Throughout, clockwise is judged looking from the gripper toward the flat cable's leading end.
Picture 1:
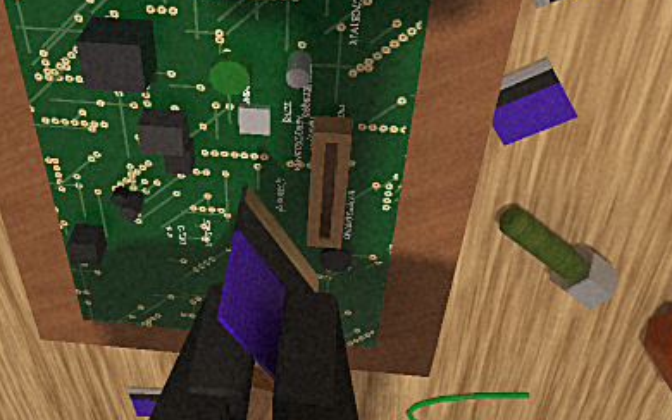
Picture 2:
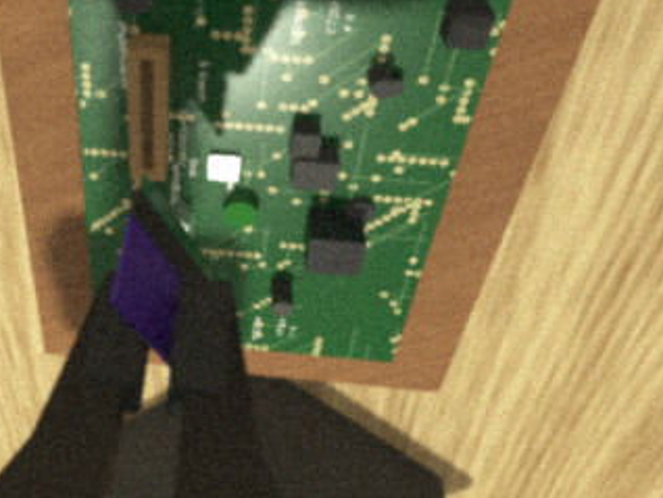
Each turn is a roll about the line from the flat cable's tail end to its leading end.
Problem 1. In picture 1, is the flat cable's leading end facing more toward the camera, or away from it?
away

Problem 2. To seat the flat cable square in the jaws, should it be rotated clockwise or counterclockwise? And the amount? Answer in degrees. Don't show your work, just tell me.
clockwise, 30°

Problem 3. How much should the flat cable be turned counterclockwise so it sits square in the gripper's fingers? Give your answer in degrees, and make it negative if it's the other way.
-30
